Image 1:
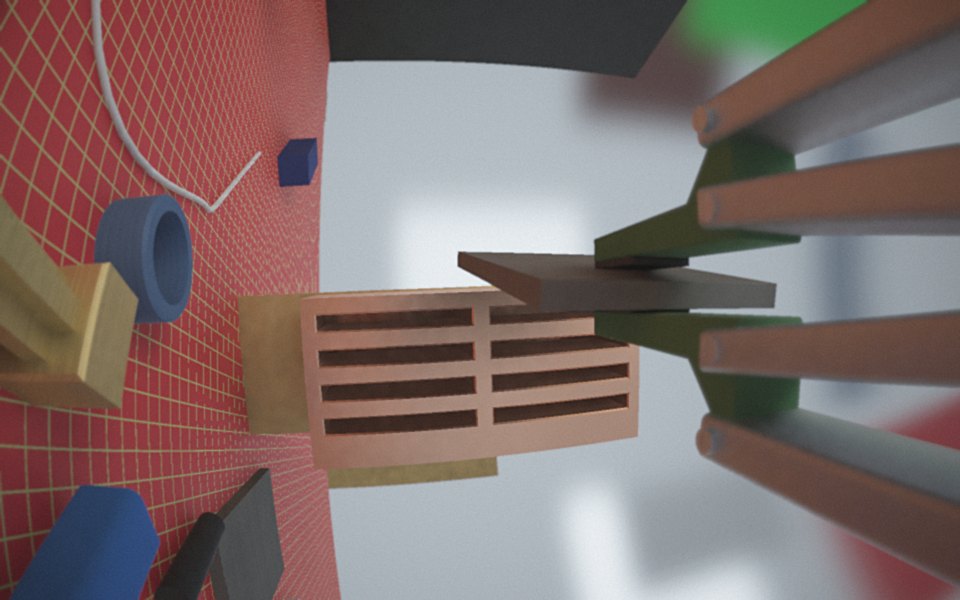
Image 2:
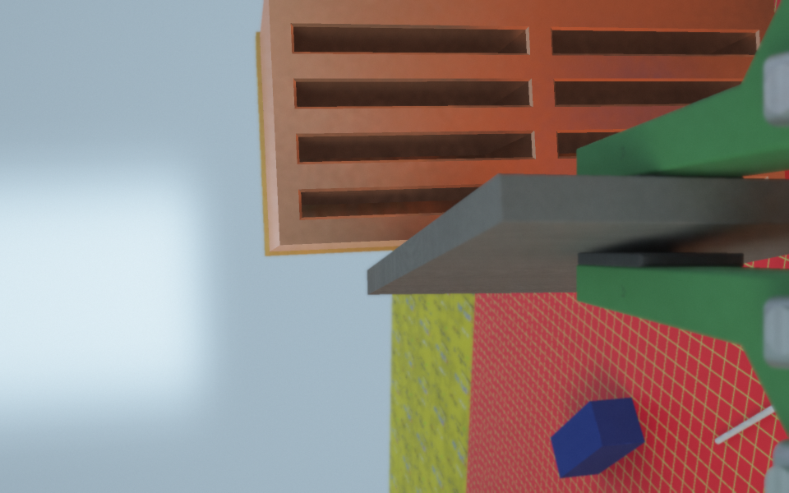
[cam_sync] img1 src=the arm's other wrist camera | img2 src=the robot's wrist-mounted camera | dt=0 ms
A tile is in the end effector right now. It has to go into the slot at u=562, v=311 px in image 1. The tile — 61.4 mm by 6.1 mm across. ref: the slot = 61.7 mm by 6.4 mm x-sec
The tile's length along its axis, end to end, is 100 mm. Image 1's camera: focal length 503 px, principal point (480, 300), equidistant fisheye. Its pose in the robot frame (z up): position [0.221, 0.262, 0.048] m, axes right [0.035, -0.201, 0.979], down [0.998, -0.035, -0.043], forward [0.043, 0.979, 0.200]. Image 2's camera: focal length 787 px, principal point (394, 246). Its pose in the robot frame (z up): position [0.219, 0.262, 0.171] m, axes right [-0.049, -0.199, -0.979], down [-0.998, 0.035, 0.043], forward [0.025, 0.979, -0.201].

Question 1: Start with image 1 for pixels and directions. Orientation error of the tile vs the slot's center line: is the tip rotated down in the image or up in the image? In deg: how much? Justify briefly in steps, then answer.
Tip at (534, 260)
50 mm back along its center line: (584, 272)
If it were straight, that would be at (584, 253)
The difference has a component of 18.7 px down in the image
At about 3.32 px/mm, that's 18.7 / 3.32 = 5.6 mm
Its tail end leans asin(5.6 / 50) = 6° that way, so its tip points up in the image
Answer: 6 deg up
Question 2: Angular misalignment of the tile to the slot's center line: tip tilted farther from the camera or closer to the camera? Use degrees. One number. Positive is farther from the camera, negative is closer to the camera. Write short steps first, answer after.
If it were straight, the tile would be seen about 18° from end-on
It's seen about 18° from end-on
Its tail end leans 18 - 18 = 0°
Answer: 0
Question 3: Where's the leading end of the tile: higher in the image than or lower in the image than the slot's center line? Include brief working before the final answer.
Tip at (534, 260), slot at (562, 311)
Gap along the axis ≈ 7.0 mm
Pushed straight in, it lands at (528, 261)
Its miss has a component of 49.7 px up in the image
Scale that way ≈ 2.43 px/mm
Offset = 49.7 / 2.43 = 20.5 mm
Answer: Higher
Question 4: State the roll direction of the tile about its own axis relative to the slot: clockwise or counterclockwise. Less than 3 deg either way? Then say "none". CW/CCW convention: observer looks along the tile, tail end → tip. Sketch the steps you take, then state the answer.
Across its tip, its midline runs from (533, 268) to (534, 252)
Matched to the slot, that would run from (534, 268) to (534, 252)
So it's rolled about 2° clockwise
Answer: none
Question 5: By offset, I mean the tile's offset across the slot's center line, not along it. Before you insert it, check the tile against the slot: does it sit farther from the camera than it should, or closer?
Closer
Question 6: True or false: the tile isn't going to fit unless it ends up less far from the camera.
False
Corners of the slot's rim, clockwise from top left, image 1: (490, 307), (627, 300), (627, 315), (491, 323)
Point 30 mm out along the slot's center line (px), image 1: (592, 316)
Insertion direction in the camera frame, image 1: [-0.20, -0.03, 0.98]
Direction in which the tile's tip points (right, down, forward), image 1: [-0.20, -0.15, 0.97]
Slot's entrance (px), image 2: (422, 200)
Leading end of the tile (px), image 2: (487, 281)
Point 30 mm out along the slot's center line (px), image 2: (454, 188)
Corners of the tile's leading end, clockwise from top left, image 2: (366, 270), (600, 268), (602, 292), (367, 294)
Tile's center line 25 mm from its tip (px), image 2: (523, 269)
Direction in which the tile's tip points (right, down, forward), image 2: [-0.19, 0.15, 0.97]
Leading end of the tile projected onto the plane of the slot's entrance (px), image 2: (479, 281)
